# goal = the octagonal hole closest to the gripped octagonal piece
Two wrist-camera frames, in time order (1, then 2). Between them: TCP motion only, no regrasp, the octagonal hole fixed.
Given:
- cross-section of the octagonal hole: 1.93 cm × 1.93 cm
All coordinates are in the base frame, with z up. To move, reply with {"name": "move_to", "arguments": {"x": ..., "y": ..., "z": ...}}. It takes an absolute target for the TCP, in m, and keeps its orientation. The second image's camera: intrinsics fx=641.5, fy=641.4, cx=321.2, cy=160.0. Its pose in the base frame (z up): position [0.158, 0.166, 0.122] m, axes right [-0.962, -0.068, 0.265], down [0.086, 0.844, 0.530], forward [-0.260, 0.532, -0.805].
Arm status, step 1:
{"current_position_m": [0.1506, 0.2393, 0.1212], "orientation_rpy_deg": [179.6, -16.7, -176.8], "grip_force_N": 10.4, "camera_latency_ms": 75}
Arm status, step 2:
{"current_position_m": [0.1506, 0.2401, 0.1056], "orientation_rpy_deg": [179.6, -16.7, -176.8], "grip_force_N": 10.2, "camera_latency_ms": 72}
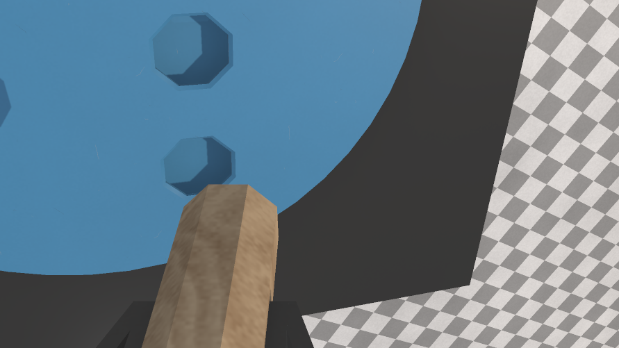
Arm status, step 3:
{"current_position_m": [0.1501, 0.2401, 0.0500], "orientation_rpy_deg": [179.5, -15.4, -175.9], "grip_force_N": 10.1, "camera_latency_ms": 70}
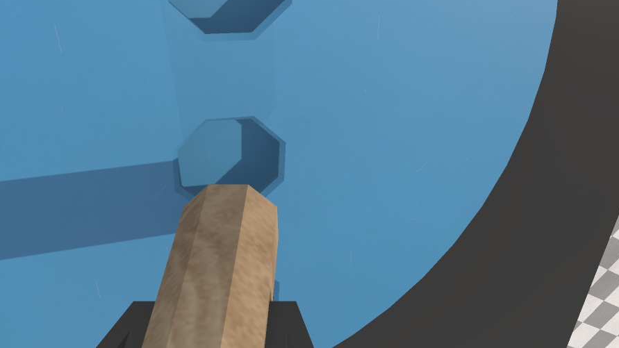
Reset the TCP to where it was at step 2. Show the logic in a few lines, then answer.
Now at [0.1501, 0.2401, 0.0500]
Move by [0.0005, 0.0000, 0.0556]
x: 0.1501 + 0.0005 = 0.1506
y: 0.2401 + 0.0000 = 0.2401
z: 0.0500 + 0.0556 = 0.1056
Answer: {"name": "move_to", "arguments": {"x": 0.1506, "y": 0.2401, "z": 0.1056}}
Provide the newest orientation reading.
[179.5, -15.4, -175.9]
